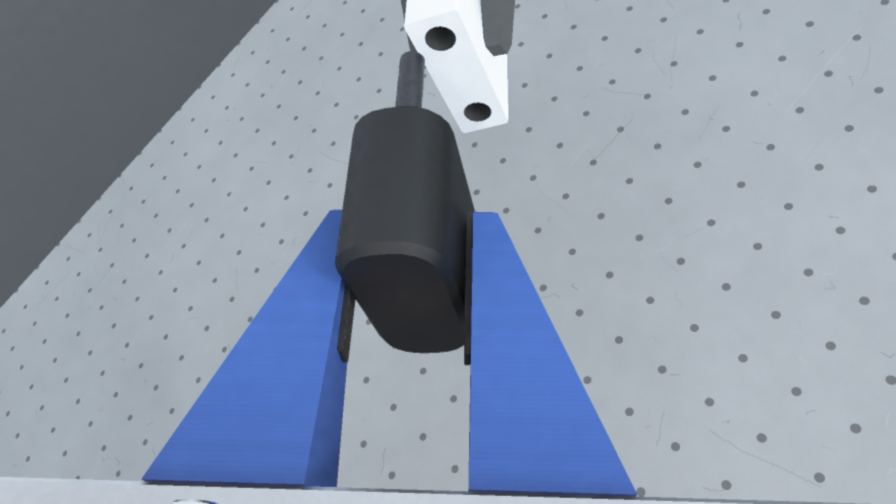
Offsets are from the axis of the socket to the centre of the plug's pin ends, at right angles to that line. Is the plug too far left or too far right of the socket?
left

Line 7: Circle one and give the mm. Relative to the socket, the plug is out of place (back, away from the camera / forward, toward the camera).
Back, away from the camera, 3.9 mm

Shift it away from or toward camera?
Toward

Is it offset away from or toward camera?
Away

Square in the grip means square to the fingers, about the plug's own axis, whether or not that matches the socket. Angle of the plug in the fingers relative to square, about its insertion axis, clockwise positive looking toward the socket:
-9.9°

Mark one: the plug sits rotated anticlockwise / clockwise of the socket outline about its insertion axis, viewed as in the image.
clockwise

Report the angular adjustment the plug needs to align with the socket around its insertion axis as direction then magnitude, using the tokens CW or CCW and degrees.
CCW 10.7
